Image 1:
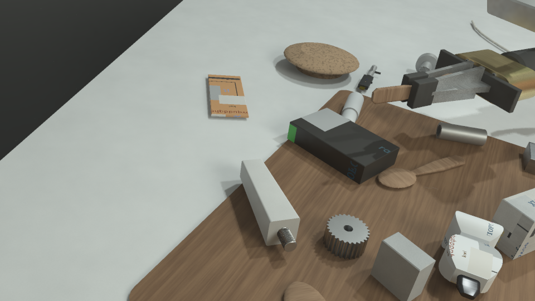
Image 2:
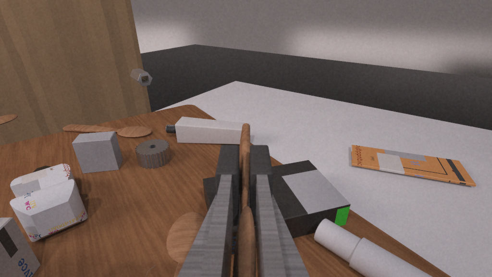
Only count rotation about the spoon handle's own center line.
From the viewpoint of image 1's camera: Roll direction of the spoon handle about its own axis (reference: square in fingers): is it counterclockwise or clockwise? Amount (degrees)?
counterclockwise, 8°
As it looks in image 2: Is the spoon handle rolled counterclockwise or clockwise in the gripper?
clockwise
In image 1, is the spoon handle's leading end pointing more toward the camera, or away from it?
toward
